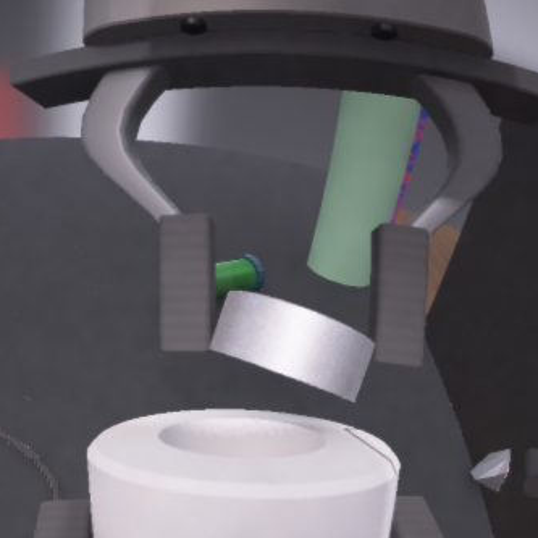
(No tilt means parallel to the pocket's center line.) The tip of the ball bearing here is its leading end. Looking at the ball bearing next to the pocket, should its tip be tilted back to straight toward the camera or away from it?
Its tip should be tilted back away from the camera.
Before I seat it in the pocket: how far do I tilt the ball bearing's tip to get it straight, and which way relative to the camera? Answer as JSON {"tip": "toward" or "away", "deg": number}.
{"tip": "away", "deg": 6}
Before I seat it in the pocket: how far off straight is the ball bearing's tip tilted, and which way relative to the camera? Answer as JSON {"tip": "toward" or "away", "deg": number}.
{"tip": "toward", "deg": 6}
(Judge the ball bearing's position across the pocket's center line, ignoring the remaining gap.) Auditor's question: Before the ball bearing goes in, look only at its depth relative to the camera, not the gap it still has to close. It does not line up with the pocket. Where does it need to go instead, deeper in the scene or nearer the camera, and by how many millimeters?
Nearer the camera, 10.9 mm
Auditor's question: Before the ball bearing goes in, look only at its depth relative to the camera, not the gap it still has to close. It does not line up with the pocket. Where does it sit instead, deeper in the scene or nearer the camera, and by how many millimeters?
Deeper in the scene, 10.9 mm
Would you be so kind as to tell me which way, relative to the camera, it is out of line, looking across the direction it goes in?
Away from the camera
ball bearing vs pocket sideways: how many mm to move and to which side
7.1 mm, left
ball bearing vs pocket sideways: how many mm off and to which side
7.1 mm, right
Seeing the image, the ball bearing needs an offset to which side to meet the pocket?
The left
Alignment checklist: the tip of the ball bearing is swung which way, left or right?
left
